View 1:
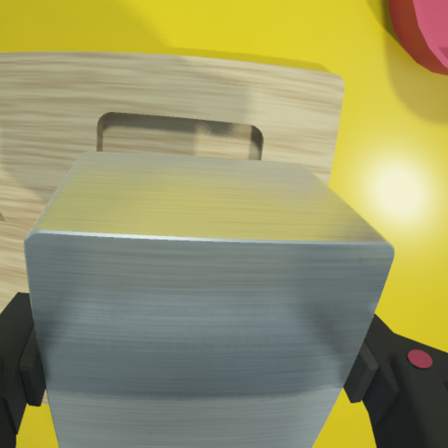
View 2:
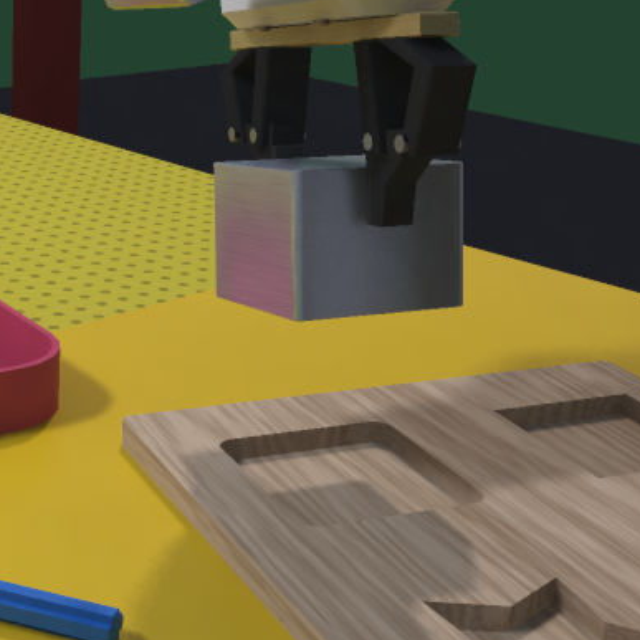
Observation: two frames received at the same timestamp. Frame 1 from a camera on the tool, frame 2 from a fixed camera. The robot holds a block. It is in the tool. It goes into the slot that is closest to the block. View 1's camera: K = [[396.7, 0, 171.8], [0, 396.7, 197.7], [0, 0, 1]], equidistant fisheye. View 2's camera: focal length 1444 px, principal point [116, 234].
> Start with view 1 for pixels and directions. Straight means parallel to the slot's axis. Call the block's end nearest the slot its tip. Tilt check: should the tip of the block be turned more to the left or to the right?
right
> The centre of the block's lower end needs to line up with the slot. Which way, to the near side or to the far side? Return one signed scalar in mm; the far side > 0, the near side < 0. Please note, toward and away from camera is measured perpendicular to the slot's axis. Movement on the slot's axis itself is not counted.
4.5
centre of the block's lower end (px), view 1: [187, 260]
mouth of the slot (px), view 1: [173, 197]
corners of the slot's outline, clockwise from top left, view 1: [97, 111], [265, 126], [243, 276], [97, 257]
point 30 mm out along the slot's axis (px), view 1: [159, 233]
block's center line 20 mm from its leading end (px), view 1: [194, 311]
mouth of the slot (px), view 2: [347, 469]
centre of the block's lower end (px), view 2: [335, 301]
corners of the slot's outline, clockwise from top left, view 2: [214, 441], [383, 419], [492, 500], [305, 528]
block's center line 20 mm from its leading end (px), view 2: [334, 230]
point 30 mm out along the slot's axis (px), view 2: [356, 371]
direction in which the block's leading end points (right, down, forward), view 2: [0.03, 0.99, 0.10]
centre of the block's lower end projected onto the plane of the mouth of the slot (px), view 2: [323, 456]
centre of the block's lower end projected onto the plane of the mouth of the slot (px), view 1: [202, 194]
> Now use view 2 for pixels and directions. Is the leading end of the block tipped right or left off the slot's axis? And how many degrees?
right, 5.2°
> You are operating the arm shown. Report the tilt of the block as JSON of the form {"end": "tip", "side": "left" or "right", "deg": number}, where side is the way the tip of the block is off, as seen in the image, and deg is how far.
{"end": "tip", "side": "right", "deg": 5.2}
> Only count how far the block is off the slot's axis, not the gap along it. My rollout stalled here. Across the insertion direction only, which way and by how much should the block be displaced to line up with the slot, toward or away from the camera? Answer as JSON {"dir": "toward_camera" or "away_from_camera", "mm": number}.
{"dir": "toward_camera", "mm": 7.3}
